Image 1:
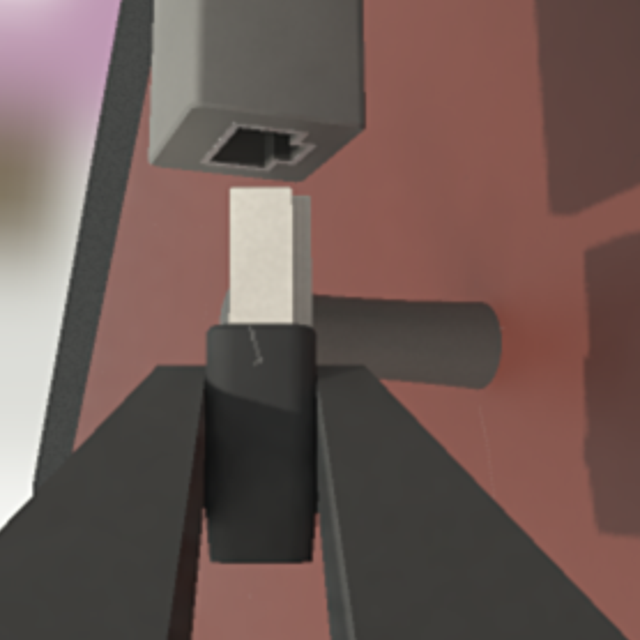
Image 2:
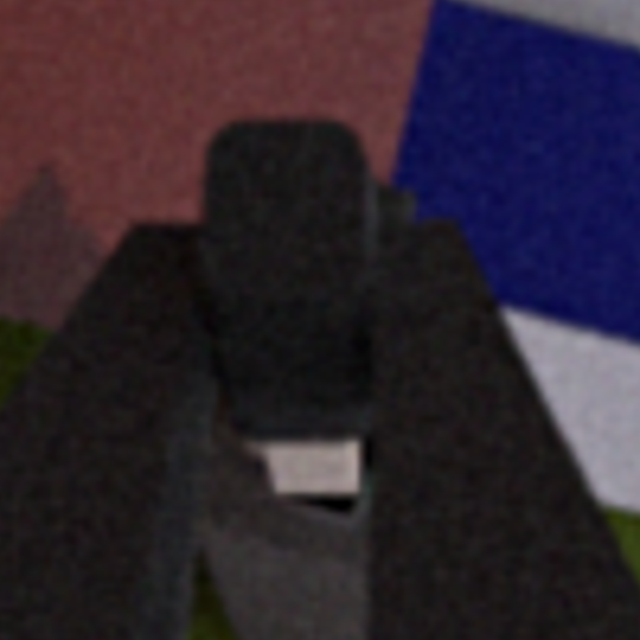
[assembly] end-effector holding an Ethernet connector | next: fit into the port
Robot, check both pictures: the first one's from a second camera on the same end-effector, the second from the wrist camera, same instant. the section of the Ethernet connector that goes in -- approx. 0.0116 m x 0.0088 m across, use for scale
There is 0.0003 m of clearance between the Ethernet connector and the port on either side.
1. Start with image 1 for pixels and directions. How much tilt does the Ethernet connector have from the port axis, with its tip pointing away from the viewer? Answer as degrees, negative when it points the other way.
-2
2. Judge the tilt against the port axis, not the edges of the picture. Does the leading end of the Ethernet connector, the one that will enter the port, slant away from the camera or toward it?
toward
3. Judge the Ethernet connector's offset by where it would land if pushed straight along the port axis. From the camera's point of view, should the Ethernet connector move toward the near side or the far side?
Toward the far side.
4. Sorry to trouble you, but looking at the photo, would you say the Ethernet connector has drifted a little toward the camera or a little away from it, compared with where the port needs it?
toward
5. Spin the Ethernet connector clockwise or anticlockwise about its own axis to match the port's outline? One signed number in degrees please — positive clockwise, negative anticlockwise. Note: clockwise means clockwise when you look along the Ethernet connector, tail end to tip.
19
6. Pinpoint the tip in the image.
(261, 200)
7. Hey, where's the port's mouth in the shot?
(252, 148)
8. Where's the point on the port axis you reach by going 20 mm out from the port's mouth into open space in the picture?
(251, 318)
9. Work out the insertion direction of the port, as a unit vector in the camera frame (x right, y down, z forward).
[0.01, -0.96, 0.27]
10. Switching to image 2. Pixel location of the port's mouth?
(334, 441)
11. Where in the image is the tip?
(318, 426)
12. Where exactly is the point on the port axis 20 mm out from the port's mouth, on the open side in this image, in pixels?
(322, 358)
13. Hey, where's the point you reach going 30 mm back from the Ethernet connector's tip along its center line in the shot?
(292, 267)
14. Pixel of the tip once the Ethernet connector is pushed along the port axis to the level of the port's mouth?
(322, 452)
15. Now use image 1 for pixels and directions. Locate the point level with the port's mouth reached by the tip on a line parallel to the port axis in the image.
(261, 145)
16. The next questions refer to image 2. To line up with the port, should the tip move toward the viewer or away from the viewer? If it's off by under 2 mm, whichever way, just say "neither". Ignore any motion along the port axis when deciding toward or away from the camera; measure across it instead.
neither
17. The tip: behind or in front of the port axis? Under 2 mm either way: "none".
none
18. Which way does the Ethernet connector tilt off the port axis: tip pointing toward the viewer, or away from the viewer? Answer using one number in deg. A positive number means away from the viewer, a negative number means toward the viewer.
-2
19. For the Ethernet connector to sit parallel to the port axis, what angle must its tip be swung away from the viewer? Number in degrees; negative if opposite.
2
